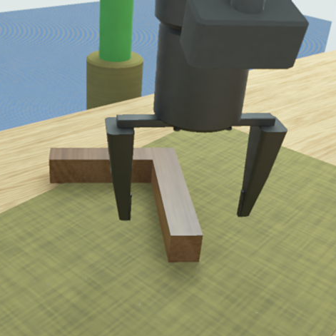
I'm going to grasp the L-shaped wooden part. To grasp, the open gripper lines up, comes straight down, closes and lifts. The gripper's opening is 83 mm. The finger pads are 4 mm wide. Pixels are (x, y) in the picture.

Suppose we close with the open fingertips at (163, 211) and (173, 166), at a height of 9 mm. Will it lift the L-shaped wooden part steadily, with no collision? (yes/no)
no
